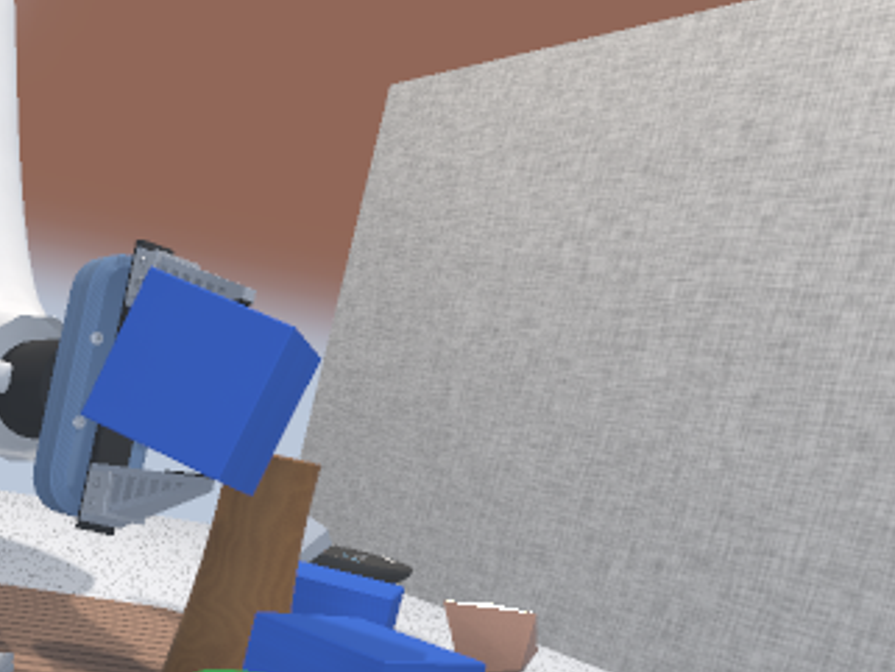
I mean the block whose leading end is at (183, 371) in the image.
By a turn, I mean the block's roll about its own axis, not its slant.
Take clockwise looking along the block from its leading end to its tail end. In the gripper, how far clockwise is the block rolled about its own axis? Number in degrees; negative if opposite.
15
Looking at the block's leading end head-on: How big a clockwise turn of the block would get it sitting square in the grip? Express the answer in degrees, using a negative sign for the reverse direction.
-15
